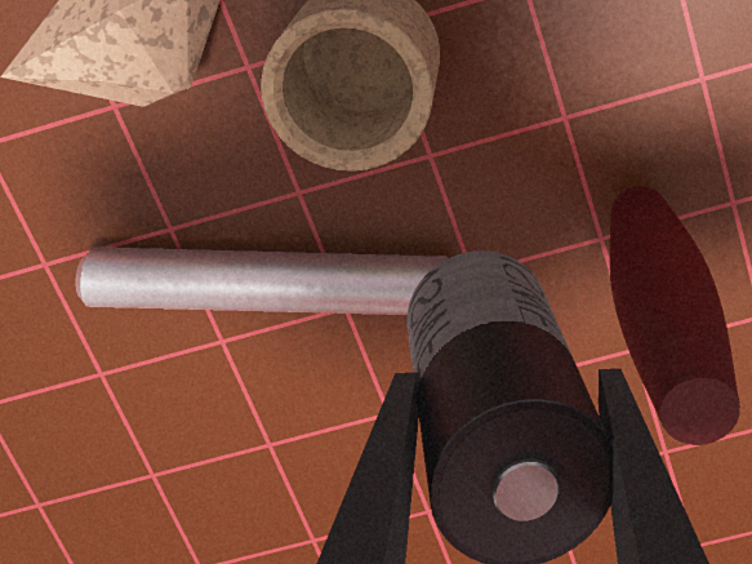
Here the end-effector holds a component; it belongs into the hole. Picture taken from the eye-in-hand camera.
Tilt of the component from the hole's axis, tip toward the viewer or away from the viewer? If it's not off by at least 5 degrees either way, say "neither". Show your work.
Tip at (477, 315)
50 mm back along its center line: (525, 487)
If it were straight, that would be at (470, 518)
The difference has a component of 35.8 px toward the viewer
At about 6.03 px/mm, that's 35.8 / 6.03 = 5.9 mm
Its tail end leans asin(5.9 / 50) = 7° that way, so its tip points away from the viewer
So: Away
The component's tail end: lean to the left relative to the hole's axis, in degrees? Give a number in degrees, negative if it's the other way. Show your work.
Tip at (477, 315)
50 mm back along its center line: (525, 487)
If it were straight, that would be at (470, 518)
The difference has a component of 47.0 px to the right
At about 7.3 px/mm, that's 47.0 / 7.3 = 6.4 mm
Its tail end leans asin(6.4 / 50) = 7° that way, so its tip points to the left
So: -7
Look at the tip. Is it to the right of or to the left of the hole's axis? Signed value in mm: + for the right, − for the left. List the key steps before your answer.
Tip at (477, 315), hole at (346, 93)
Gap along the axis ≈ 34.9 mm
Pushed straight in, it lands at (480, 227)
Its miss has a component of 157.1 px to the right
Scale that way ≈ 4.71 px/mm
Offset = 157.1 / 4.71 = 33.4 mm
So: 33.4
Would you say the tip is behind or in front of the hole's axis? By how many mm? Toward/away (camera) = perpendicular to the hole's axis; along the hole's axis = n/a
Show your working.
Tip at (477, 315), hole at (346, 93)
Gap along the axis ≈ 34.9 mm
Pushed straight in, it lands at (480, 227)
Its miss has a component of 107.0 px away from the viewer
Scale that way ≈ 4.31 px/mm
Offset = 107.0 / 4.31 = 24.8 mm
So: Behind, 24.8 mm
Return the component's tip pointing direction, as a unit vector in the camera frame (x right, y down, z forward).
[-0.16, -0.23, 0.96]
